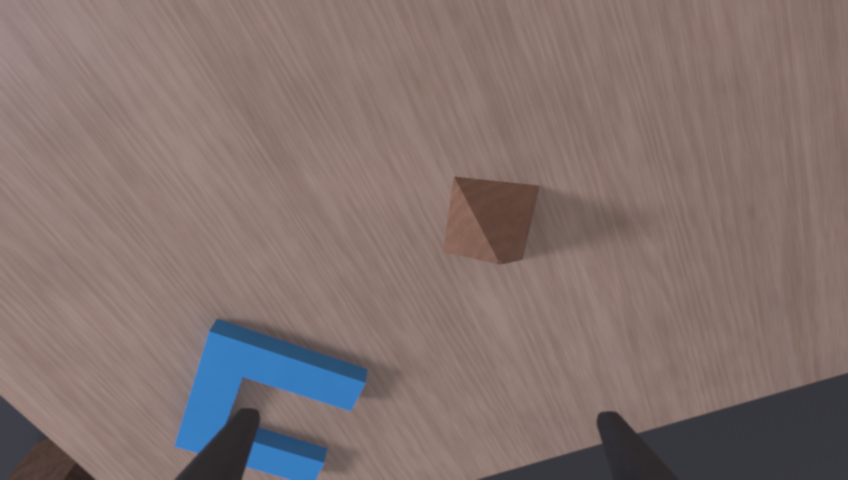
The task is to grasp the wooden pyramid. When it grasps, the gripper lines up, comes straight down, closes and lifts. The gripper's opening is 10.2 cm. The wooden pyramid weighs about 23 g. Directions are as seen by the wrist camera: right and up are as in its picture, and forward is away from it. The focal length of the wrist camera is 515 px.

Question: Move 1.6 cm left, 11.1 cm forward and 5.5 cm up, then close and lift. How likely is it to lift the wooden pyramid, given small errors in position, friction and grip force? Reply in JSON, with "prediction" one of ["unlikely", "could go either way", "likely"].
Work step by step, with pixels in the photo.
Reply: Open fingertips: (296, 236) and (493, 237)
Their height above the table: 3.0 cm
Way in: a finger hits the wooden pyramid at (501, 260).
Answer: {"prediction": "unlikely"}

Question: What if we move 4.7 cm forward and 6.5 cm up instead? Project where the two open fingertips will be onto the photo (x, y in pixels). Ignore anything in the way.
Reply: (297, 208) and (556, 210)

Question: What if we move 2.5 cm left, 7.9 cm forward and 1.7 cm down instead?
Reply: (260, 393) and (483, 395)
